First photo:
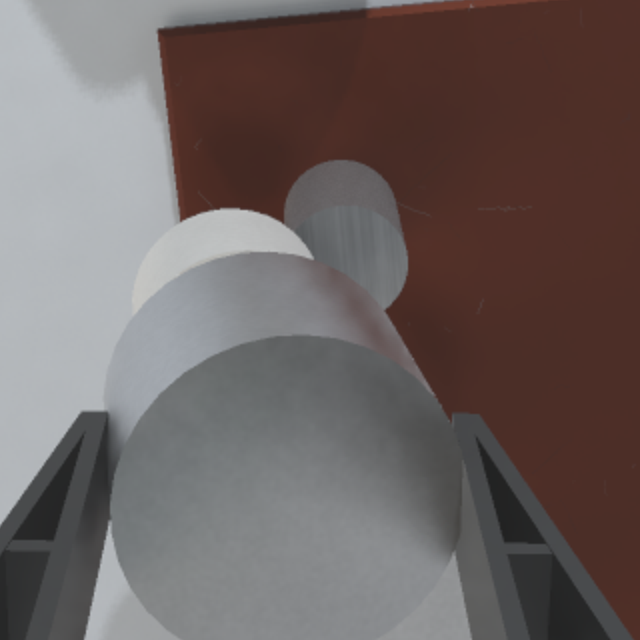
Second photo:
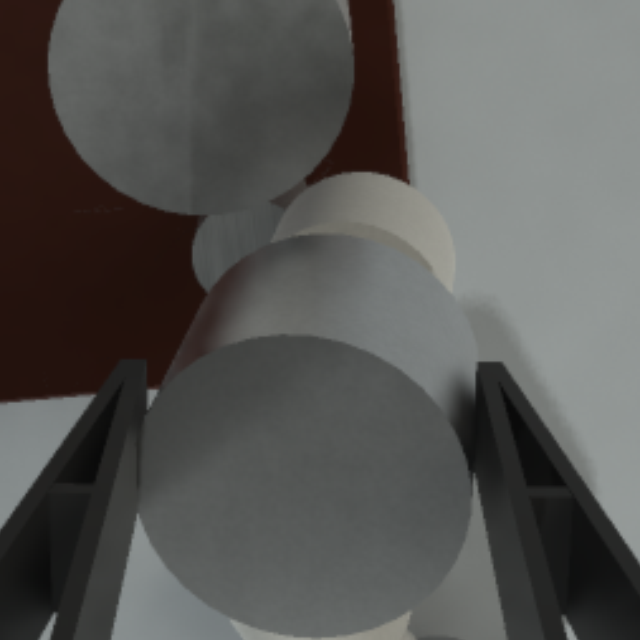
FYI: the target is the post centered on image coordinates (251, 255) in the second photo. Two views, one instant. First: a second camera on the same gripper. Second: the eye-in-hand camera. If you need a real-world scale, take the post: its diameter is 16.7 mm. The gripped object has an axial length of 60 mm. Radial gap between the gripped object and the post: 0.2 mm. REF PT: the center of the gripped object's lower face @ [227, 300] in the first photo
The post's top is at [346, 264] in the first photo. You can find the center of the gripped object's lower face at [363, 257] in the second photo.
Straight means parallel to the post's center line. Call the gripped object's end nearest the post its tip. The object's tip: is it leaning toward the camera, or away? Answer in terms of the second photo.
toward
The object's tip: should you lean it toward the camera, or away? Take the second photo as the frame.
away
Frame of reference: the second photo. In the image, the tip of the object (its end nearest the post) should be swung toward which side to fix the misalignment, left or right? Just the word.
left
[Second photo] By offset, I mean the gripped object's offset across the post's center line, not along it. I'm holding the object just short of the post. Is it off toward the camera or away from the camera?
It's off toward the camera.
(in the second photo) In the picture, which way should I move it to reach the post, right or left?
left
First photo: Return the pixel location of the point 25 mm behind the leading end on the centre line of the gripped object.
[249, 369]
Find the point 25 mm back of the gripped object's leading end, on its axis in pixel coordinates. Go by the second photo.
[342, 336]
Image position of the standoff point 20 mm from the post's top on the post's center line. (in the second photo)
[244, 311]
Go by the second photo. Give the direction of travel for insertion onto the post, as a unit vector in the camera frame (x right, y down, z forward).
[-0.01, -0.26, 0.96]
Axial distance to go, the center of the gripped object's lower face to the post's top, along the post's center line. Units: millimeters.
7 mm
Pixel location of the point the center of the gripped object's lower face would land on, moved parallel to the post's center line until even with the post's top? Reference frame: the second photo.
[362, 239]
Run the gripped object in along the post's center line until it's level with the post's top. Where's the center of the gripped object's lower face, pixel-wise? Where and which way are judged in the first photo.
[229, 281]
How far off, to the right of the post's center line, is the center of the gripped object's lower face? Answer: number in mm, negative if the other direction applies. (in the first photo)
-16
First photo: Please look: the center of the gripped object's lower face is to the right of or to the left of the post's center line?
Left
